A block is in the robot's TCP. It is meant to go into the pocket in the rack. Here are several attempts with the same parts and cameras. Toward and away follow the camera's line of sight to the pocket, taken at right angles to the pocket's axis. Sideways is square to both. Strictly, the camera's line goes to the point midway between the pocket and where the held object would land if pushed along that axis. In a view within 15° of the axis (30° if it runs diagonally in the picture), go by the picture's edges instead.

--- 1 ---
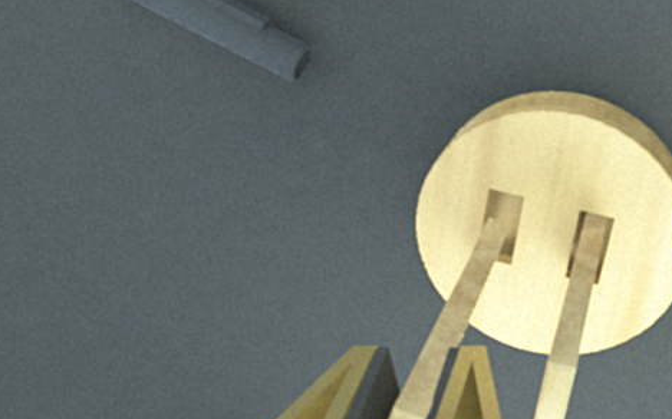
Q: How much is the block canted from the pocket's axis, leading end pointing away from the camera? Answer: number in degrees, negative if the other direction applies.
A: 0
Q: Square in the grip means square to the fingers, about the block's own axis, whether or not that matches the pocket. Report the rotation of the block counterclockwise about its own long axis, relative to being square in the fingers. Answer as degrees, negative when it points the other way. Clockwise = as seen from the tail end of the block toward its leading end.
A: -25
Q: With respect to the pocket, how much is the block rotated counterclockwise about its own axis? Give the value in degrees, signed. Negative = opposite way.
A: -11
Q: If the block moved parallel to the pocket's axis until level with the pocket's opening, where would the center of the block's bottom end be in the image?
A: (495, 233)

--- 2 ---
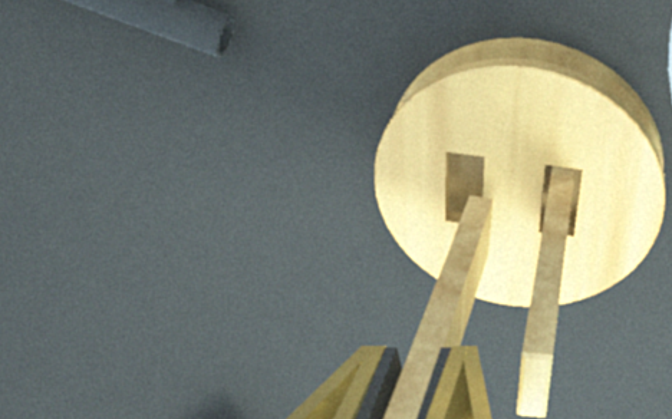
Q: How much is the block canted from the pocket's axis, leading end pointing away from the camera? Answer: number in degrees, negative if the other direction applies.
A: +1
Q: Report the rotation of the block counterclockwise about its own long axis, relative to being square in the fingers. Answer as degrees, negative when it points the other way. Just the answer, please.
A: -11
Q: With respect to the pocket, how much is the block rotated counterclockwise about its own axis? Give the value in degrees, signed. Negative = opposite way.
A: -1
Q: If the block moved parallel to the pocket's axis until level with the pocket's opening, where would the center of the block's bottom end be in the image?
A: (482, 213)
